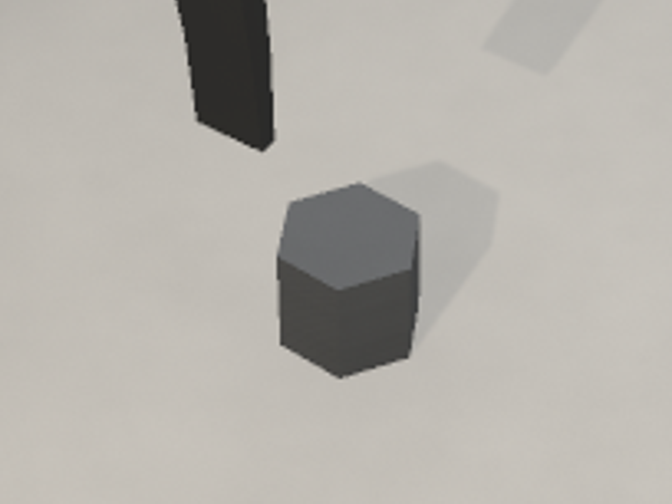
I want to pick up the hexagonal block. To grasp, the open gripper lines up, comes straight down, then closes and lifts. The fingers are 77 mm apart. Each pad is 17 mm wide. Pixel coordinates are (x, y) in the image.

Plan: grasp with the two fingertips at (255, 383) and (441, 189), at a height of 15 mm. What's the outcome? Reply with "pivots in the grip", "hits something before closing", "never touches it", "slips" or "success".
success
